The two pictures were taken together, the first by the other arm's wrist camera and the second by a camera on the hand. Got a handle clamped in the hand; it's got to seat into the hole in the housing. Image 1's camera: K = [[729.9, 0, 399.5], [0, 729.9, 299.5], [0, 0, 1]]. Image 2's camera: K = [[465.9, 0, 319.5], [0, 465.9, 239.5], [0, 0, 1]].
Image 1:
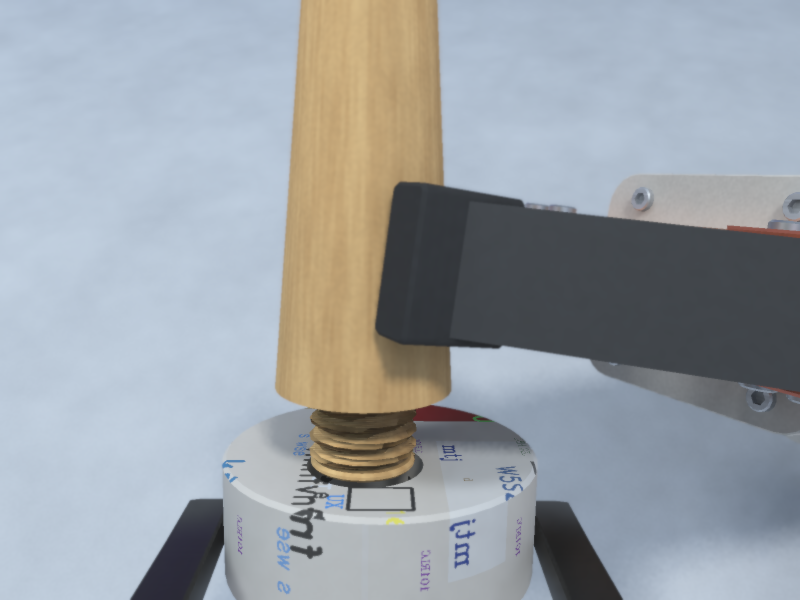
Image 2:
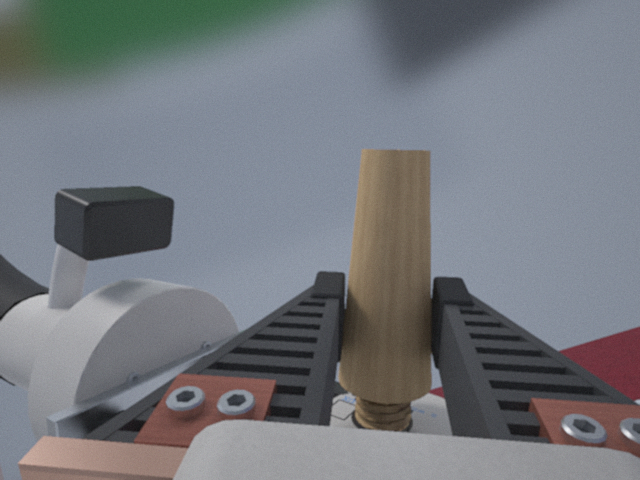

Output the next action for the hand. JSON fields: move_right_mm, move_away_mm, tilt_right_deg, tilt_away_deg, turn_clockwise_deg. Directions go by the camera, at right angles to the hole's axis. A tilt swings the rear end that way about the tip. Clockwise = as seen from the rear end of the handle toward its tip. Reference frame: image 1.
{"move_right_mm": 0.4, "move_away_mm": 0.0, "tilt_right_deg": 0, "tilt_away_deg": 0, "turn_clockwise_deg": 0}
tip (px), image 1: [362, 462]
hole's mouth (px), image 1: [365, 463]
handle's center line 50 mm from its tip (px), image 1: [367, 118]
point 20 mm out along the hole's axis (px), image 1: [366, 332]
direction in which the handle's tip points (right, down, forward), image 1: [-0.02, 0.99, 0.17]
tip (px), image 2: [382, 417]
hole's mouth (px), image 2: [381, 418]
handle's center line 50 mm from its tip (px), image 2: [390, 245]
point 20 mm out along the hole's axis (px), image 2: [385, 352]
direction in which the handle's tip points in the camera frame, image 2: [-0.02, 0.98, 0.19]
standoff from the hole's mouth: 0 mm
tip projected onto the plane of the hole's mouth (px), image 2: [382, 418]
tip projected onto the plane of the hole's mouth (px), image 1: [362, 463]
